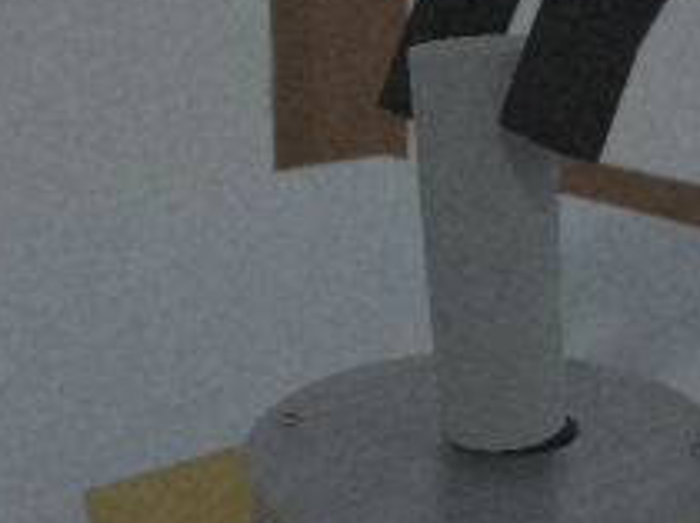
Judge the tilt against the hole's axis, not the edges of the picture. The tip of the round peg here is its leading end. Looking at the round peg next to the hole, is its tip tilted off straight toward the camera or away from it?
Its tip is tilted off away from the camera.
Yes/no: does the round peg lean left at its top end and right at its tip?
yes
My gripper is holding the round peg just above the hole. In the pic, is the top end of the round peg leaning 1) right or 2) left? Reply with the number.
2
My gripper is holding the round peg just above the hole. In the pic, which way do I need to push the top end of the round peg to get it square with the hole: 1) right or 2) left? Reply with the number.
1
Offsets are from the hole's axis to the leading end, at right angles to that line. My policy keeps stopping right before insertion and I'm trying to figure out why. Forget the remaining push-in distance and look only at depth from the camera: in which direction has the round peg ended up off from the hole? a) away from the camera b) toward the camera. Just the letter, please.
b
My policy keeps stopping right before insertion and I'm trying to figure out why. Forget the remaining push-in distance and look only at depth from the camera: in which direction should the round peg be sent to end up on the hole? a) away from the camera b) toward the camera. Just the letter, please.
a
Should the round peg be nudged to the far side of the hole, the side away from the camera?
Yes
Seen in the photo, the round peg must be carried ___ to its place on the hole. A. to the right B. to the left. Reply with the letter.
A
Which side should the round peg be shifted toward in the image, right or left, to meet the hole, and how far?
Right, 2.9 mm
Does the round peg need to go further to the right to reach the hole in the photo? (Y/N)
Y
